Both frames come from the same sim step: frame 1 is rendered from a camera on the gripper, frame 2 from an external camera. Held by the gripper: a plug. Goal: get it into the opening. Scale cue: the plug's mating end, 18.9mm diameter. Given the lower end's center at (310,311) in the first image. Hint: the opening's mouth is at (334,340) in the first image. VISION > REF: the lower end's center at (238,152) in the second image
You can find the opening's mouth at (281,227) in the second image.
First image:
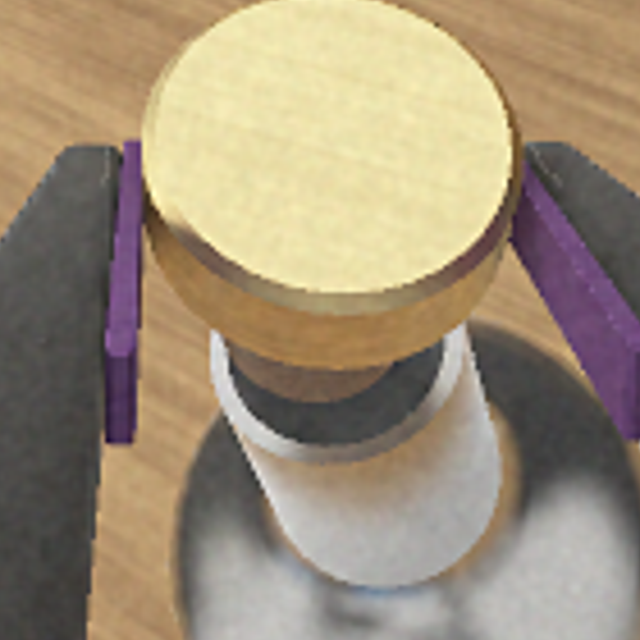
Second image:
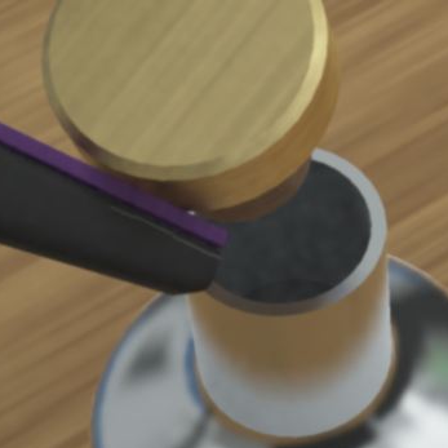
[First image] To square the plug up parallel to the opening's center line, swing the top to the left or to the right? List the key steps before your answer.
Lower end at (310,311)
20 mm back along its center line: (327,175)
If it were straight, that would be at (255,170)
The difference has a component of 65.1 px to the right
At about 13.97 px/mm, that's 65.1 / 13.97 = 4.7 mm
Its top leans asin(4.7 / 20) = 14° that way, so its lower end points to the left
Final answer: Left
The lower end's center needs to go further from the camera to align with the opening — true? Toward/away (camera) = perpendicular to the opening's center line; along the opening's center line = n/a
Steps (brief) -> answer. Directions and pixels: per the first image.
The first image: lower end at (310,311), opening at (334,340)
The second image: lower end at (238,152), opening at (281,227)
Let g be the gap along the axis, d the offset away from the first image's camera, and s the offset to the right in the first image
s ≈ -1.0 mm
In the first image it looks 2.7 mm out along the axis: 0.51 g + 0.86 d + 0.01 s = 2.7
In the second image it looks 8.0 mm out along the axis: 0.57 g - 0.13 d - 0.81 s = 8.0
Solving: g = 11.7 mm, d = -3.8 mm
Final answer: Yes
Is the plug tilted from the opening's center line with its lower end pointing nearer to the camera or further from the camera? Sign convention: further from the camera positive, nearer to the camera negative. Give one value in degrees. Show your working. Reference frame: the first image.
Lower end at (310,311)
20 mm back along its center line: (327,175)
If it were straight, that would be at (255,170)
The difference has a component of 24.5 px nearer to the camera
At about 11.52 px/mm, that's 24.5 / 11.52 = 2.1 mm
Its top leans asin(2.1 / 20) = 6° that way, so its lower end points further from the camera
Final answer: 6
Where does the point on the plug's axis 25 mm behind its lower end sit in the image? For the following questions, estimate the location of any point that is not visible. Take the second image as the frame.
(182,43)
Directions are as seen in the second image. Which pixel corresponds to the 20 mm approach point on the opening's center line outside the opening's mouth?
(268,111)
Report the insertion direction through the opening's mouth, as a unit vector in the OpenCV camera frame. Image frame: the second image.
[-0.04, 0.54, 0.84]
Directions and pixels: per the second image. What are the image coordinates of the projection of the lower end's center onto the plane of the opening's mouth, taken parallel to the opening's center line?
(246,219)
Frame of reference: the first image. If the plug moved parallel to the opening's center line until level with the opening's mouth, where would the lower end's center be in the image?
(338,381)
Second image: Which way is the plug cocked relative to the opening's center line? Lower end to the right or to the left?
Right
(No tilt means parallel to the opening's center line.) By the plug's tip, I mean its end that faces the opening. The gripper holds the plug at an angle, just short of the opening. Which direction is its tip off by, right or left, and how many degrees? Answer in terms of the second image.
Right, 8 degrees
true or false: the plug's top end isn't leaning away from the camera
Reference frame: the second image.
true
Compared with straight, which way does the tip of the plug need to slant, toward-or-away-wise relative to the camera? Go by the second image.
Toward the camera
